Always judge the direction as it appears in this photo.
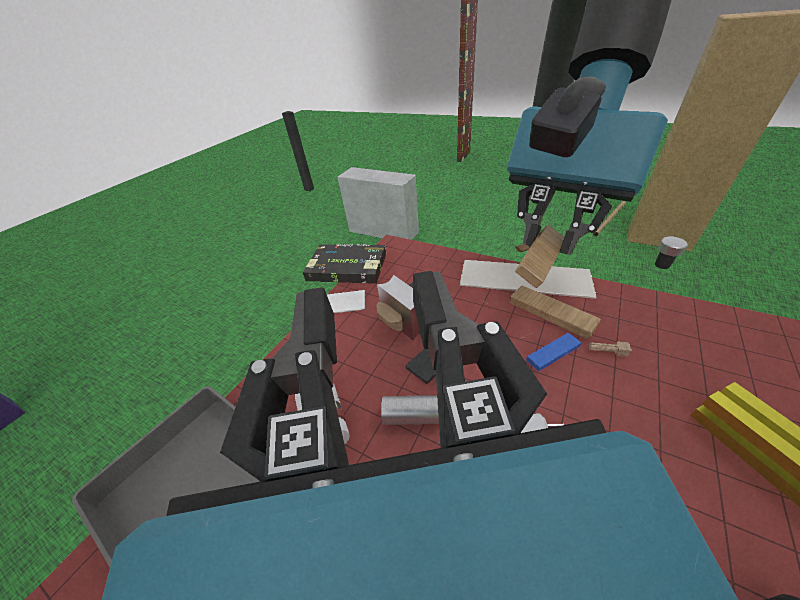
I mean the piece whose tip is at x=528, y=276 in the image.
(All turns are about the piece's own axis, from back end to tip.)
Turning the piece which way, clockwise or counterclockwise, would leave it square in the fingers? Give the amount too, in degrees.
28.1° counterclockwise
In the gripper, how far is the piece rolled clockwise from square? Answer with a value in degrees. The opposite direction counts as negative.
28.1
